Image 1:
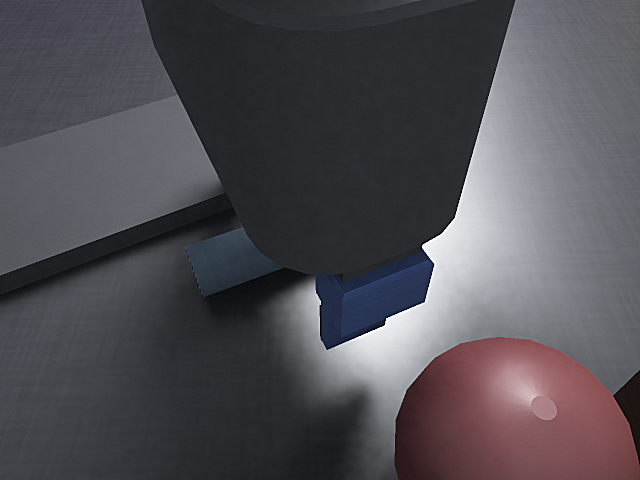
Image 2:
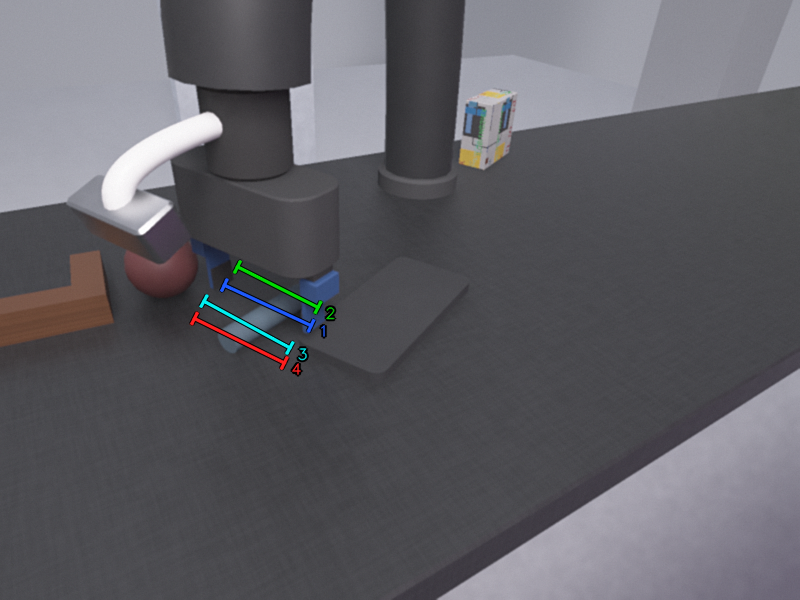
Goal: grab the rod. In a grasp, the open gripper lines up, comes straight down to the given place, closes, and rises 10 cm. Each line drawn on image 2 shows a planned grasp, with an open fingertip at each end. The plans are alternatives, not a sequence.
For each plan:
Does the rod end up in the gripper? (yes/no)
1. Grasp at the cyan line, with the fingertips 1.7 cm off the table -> no
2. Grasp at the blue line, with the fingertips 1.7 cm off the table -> no
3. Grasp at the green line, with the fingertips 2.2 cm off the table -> no
